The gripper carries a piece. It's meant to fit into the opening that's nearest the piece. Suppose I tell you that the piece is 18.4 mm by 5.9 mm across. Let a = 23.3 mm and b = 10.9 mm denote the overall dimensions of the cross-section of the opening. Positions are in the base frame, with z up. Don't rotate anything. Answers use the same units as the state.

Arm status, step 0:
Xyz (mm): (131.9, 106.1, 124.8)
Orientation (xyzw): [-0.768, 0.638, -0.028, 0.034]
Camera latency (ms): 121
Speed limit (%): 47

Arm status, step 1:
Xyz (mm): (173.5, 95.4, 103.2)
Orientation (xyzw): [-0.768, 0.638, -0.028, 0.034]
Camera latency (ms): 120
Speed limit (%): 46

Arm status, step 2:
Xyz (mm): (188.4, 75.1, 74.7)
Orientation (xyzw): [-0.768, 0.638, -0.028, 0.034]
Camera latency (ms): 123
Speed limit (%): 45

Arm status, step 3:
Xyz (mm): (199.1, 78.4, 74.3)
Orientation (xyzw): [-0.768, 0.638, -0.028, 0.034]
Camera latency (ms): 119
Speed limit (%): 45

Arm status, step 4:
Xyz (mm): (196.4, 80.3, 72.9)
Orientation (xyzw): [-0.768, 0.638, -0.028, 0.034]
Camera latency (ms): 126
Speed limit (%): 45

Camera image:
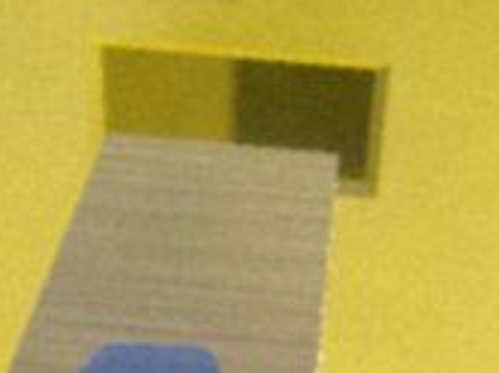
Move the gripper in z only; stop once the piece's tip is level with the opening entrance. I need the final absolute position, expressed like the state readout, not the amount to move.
(196.4, 80.3, 64.2)
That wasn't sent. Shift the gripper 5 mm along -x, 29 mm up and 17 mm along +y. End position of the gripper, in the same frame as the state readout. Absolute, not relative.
(191.4, 97.3, 101.9)
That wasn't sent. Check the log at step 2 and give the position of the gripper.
(188.4, 75.1, 74.7)
